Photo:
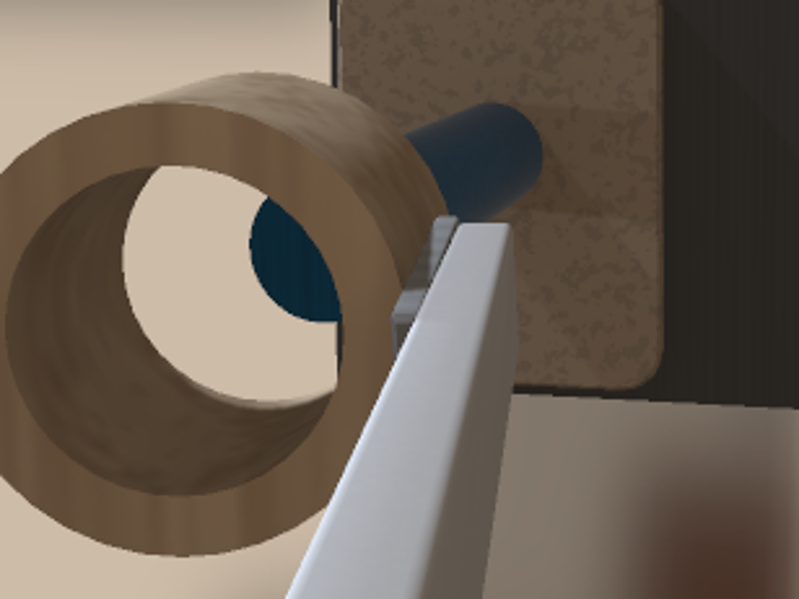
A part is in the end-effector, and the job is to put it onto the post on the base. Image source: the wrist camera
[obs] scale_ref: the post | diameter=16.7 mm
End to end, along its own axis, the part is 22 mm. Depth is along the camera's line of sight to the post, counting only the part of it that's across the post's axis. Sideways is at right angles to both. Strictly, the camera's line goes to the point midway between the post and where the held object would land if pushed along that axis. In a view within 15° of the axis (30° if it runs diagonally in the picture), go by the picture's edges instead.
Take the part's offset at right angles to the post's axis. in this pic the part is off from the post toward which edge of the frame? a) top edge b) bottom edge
a

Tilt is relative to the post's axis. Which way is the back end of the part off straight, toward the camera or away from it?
Toward the camera, by 7°.

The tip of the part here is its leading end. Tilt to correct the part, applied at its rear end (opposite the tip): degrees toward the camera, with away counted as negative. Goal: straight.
-7°

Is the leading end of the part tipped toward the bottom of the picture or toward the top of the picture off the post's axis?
Up

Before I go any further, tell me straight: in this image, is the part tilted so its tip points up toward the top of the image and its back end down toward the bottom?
Yes

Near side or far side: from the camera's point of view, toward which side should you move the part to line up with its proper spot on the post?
Far side

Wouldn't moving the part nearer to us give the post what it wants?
No
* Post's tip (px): [319, 249]
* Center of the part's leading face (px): [263, 263]
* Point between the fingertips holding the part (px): [234, 280]
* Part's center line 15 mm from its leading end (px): [206, 308]
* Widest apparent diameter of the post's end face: 150 px
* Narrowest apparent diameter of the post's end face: 139 px
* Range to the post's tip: 15.1 cm
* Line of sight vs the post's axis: 28°
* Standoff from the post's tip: 12.8 mm
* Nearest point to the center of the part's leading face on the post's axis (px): [263, 279]
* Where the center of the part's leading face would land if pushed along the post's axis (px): [319, 234]
